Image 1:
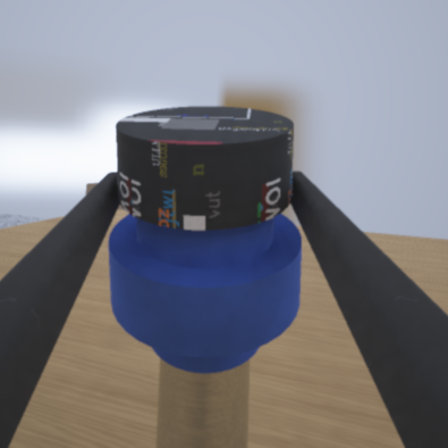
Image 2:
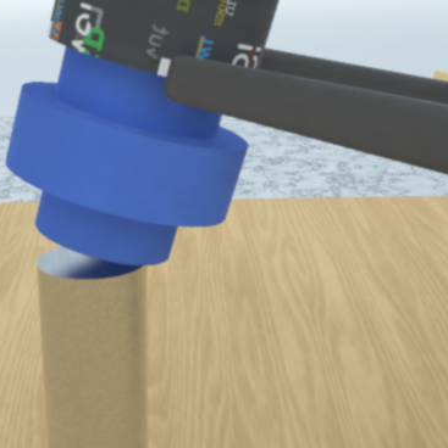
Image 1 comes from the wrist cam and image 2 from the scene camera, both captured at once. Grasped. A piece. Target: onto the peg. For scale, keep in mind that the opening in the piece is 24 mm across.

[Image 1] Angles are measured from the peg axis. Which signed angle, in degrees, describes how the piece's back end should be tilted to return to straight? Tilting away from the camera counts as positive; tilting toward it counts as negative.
+16°
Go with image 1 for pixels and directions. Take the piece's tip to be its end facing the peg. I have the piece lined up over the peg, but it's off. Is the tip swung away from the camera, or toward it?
Away from the camera.
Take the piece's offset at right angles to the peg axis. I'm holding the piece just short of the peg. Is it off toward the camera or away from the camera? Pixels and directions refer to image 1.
It's off toward the camera.
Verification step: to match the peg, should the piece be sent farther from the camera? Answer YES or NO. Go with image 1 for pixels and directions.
YES
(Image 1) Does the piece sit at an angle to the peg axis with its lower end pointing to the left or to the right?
Right
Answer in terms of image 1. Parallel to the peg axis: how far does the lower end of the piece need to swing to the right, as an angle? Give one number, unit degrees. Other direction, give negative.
-2
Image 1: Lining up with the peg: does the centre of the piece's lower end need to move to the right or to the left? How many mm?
0 mm
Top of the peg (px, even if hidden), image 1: [205, 343]
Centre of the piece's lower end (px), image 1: [205, 330]
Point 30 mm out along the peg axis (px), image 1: [209, 224]
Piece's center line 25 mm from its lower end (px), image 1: [205, 238]
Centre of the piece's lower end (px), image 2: [101, 239]
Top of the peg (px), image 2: [91, 260]
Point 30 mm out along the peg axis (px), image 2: [86, 116]
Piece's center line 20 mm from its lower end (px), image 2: [126, 146]
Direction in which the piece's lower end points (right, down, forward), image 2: [-0.23, 0.89, 0.40]
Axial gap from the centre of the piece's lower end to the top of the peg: 4 mm
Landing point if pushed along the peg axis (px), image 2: [102, 259]
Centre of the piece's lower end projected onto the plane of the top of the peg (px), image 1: [205, 347]
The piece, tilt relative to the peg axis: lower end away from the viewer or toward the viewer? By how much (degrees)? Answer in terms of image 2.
2 degrees toward
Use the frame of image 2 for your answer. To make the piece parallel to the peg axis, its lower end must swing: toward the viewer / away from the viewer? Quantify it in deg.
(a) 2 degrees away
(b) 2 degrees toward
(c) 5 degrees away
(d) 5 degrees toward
a
